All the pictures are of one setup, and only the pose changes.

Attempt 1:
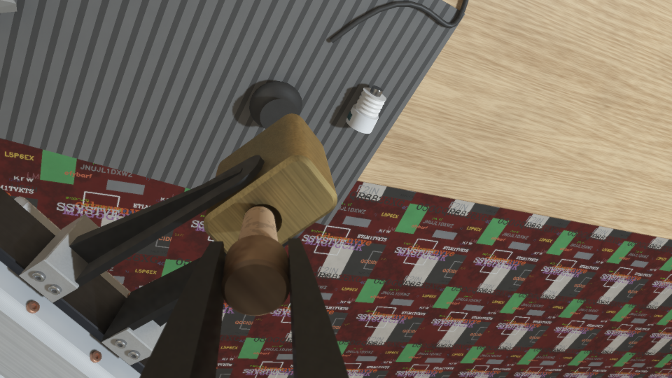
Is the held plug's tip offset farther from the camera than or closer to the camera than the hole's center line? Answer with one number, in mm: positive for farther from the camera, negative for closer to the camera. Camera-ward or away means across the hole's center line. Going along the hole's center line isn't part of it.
-1.9
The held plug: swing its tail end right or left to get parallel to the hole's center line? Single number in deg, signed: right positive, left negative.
0
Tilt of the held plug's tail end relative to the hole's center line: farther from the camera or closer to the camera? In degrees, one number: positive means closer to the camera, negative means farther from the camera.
0
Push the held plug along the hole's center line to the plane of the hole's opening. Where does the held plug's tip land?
(259, 216)

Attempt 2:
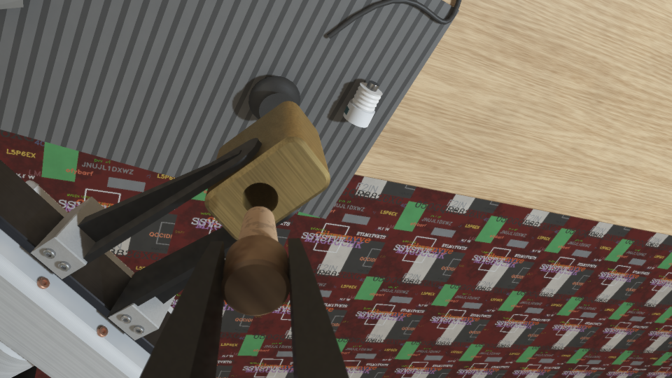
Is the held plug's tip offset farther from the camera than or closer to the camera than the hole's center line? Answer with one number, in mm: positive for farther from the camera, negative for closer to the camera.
0.0
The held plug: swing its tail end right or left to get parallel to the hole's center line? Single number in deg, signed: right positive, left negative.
0
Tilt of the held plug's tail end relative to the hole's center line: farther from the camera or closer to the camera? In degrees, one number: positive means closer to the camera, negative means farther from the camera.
0
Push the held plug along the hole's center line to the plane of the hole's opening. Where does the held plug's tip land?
(260, 199)

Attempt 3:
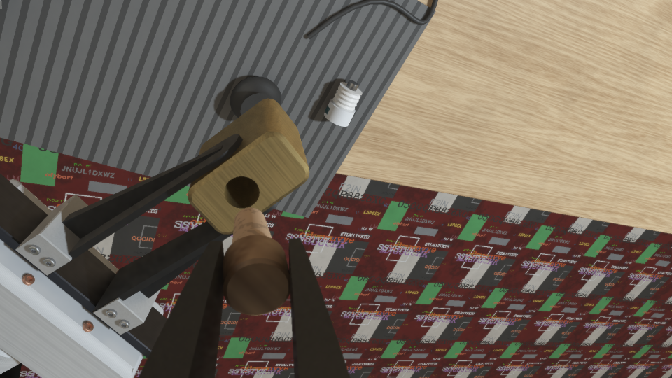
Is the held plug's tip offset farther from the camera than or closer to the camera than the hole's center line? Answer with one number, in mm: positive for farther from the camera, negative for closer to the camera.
-0.4
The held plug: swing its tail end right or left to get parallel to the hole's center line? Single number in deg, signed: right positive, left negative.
-3
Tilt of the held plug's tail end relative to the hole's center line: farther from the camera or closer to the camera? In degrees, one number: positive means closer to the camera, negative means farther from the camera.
1
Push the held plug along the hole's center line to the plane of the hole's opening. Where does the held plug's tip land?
(250, 191)

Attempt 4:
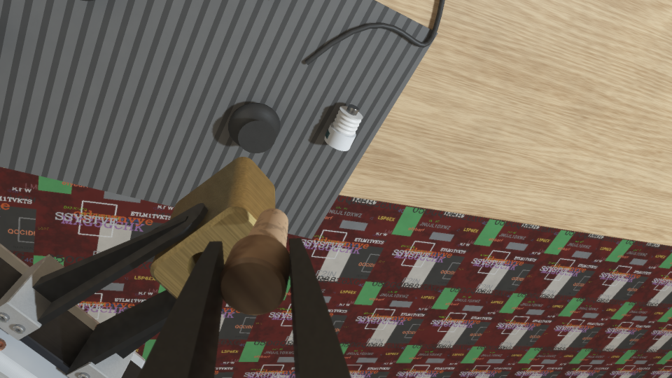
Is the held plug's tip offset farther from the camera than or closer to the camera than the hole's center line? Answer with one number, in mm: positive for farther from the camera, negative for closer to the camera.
-26.9
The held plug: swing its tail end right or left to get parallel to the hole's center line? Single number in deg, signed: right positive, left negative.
8
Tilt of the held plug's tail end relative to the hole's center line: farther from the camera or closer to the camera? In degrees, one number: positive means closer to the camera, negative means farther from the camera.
0
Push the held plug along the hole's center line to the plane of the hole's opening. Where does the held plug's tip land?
(273, 209)
